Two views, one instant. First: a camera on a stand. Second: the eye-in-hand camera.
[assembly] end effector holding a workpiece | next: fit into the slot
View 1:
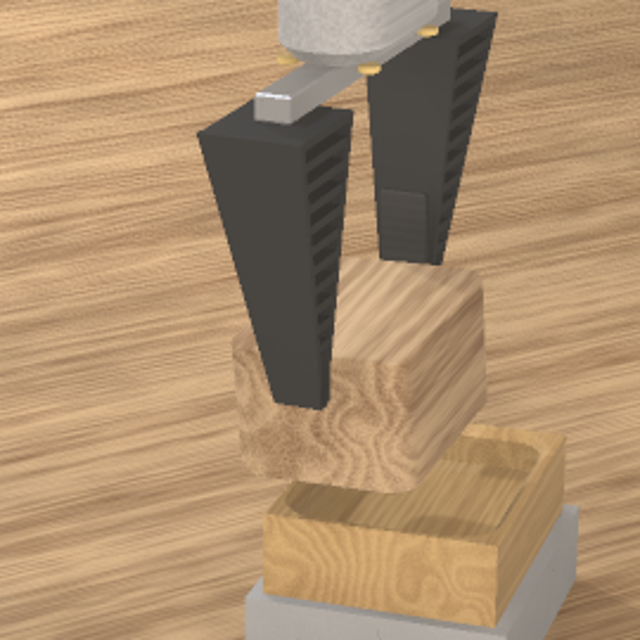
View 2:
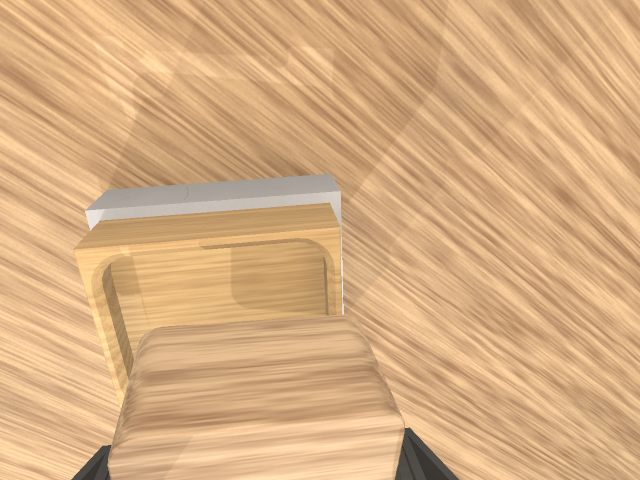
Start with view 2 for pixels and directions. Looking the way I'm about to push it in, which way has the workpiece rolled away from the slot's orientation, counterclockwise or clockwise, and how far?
Clockwise, 5°.
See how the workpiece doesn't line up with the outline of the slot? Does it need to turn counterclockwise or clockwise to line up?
counterclockwise
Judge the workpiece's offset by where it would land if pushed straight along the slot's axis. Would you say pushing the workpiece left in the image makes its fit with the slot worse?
No
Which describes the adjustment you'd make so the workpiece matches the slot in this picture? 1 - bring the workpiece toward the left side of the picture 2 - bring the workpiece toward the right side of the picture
1
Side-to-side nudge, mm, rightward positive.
-10 mm
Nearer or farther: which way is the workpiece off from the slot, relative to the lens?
Farther
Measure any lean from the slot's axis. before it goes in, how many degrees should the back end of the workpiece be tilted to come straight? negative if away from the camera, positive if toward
+2°
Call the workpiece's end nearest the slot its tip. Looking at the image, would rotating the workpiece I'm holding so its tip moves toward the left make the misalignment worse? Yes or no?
Yes
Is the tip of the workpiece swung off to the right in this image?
No.
